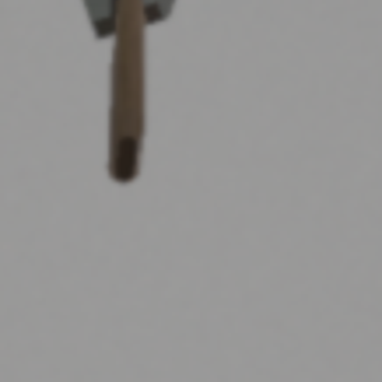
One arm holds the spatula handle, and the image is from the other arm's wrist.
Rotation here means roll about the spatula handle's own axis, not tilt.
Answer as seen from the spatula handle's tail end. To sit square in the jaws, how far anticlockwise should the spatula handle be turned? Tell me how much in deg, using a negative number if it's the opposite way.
-24
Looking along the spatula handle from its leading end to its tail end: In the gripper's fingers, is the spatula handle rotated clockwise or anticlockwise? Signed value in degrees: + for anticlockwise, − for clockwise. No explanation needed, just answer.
-24
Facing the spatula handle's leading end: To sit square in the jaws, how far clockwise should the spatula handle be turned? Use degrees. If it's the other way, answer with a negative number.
-24
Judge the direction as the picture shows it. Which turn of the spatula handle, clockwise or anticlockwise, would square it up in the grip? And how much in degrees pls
anticlockwise, 24°
